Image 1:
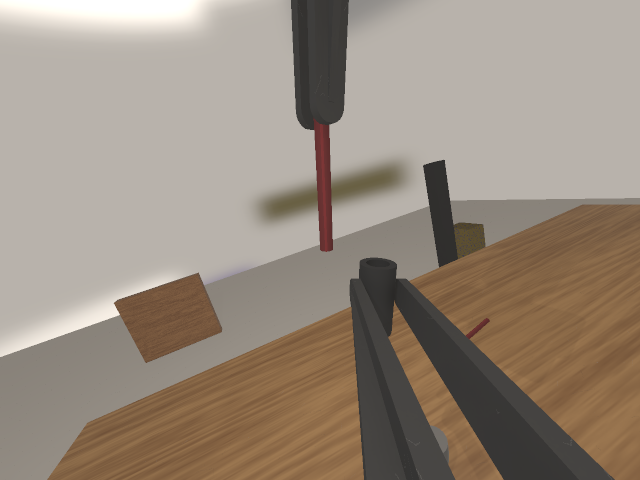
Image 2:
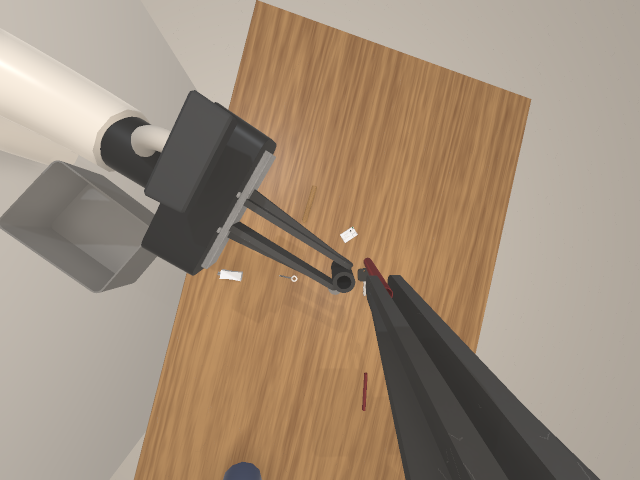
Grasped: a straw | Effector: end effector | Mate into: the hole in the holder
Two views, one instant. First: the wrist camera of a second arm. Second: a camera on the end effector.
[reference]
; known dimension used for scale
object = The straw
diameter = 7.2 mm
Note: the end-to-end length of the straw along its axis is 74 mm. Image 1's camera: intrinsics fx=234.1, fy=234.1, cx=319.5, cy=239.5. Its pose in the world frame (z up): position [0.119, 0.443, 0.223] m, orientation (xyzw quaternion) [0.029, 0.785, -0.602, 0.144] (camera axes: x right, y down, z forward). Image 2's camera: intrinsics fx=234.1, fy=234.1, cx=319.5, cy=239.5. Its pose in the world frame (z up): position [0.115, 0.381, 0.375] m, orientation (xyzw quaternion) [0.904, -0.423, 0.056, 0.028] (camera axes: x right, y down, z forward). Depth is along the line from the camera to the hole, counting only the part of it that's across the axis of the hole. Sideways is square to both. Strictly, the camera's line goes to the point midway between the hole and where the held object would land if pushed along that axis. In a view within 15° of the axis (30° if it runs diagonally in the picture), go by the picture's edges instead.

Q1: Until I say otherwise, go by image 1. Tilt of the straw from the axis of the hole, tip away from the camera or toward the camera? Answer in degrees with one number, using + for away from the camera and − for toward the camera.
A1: 6

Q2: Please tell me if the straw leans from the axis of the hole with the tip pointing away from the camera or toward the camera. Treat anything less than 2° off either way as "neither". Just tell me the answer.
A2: Away

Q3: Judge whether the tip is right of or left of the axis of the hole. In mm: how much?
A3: 28.3 mm left

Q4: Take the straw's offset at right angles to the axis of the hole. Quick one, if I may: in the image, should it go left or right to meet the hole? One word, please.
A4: right

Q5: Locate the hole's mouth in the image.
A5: x=377, y=263

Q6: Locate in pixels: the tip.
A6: x=326, y=249

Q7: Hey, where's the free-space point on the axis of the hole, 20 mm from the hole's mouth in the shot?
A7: x=380, y=227

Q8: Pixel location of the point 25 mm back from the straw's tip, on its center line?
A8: x=324, y=204

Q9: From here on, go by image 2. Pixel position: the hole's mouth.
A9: x=344, y=282

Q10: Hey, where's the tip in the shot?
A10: x=367, y=261

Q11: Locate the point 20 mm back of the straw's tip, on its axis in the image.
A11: x=371, y=267

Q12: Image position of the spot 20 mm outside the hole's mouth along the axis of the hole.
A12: x=346, y=292

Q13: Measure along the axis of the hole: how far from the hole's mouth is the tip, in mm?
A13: 6.8 mm

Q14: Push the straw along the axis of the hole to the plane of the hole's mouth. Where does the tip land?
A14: x=366, y=259

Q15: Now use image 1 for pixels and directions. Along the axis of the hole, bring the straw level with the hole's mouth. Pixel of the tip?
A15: x=326, y=260

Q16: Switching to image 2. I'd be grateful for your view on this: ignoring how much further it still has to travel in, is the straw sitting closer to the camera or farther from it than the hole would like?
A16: closer

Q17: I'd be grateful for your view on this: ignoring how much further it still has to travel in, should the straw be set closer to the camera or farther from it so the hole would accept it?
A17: farther
